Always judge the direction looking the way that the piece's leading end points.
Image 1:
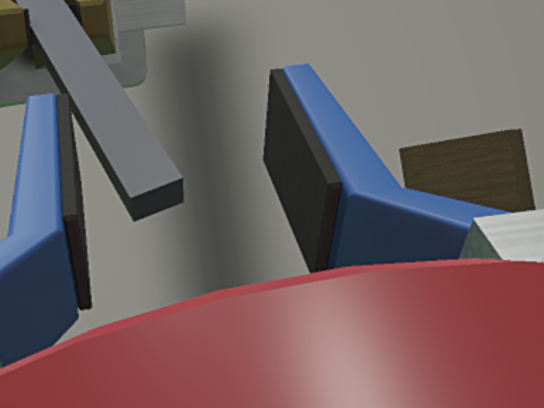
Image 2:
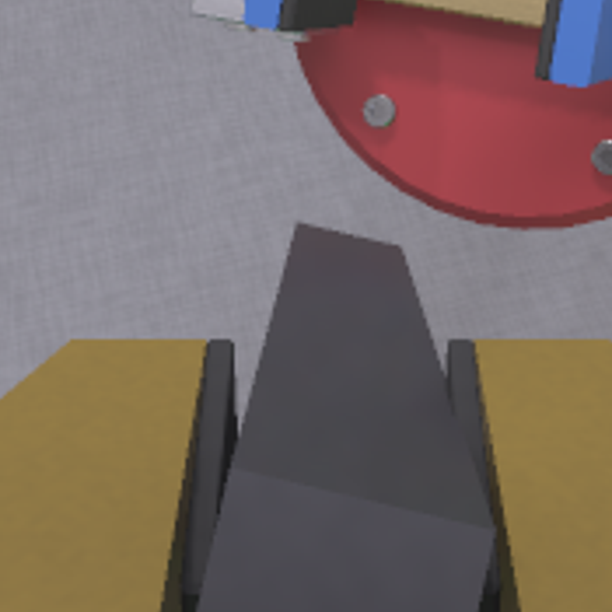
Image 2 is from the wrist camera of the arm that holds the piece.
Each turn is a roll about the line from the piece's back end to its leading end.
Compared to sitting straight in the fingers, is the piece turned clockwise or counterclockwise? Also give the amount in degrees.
Clockwise, 13°
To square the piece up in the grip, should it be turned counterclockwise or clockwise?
Counterclockwise
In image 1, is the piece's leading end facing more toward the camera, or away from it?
Toward
